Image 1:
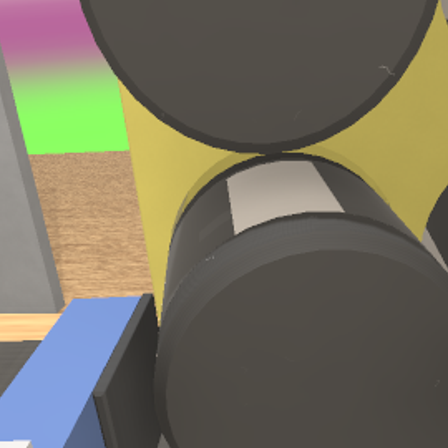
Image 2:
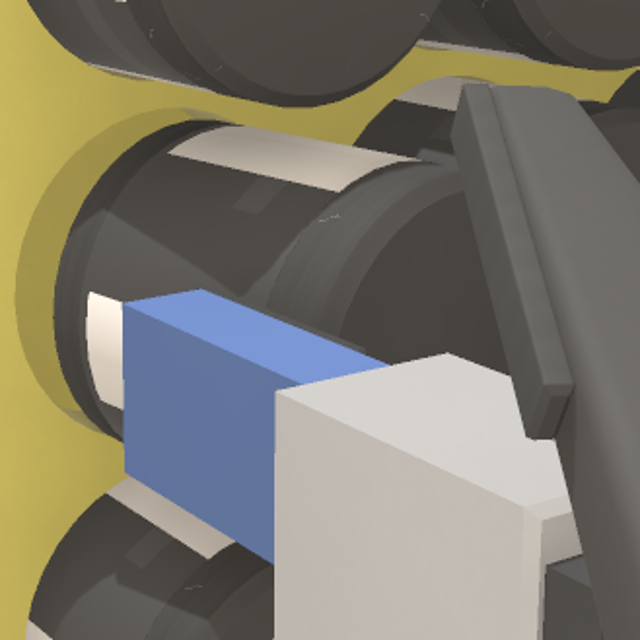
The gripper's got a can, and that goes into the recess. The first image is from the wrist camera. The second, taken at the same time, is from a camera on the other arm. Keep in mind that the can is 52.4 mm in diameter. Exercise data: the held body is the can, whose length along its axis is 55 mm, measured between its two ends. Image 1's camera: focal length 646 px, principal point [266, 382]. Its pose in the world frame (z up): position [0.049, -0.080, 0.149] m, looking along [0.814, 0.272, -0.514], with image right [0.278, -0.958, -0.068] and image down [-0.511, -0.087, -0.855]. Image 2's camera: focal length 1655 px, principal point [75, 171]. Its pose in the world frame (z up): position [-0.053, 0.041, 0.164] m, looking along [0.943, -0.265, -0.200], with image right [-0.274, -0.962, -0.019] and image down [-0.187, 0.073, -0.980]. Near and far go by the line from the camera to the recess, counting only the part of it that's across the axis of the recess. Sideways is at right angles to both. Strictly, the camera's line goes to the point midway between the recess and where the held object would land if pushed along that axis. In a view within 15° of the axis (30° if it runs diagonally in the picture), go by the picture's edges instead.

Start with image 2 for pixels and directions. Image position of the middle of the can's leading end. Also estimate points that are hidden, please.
[180, 283]
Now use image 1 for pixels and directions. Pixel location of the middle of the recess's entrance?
[284, 261]
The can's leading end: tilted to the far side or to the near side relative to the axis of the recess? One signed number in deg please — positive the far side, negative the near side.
0
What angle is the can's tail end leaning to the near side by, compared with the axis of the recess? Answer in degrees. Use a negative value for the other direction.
0
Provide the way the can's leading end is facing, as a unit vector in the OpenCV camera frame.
[-0.09, -0.51, 0.85]
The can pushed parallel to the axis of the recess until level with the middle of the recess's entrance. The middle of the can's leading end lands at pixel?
[283, 262]
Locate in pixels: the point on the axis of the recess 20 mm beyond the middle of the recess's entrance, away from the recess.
[282, 295]
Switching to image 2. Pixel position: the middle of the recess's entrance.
[165, 275]
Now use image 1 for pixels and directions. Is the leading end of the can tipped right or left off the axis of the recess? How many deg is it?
8° left
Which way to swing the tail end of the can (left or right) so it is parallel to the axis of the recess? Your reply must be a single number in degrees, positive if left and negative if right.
8
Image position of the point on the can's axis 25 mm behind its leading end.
[297, 316]
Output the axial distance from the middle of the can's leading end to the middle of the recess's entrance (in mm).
4.6
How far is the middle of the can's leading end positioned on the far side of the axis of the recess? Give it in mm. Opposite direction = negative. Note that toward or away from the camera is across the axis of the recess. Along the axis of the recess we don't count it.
0.2
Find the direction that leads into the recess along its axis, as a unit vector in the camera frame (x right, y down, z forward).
[0.04, -0.52, 0.85]
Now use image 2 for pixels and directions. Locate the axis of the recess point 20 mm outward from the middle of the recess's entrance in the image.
[238, 305]
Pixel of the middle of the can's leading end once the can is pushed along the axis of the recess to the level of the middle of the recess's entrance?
[164, 277]
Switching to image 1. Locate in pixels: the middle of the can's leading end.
[283, 269]
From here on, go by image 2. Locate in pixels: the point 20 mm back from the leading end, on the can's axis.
[269, 311]
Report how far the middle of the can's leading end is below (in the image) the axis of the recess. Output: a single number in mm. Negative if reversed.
0.2
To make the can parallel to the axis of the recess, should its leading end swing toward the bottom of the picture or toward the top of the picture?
up
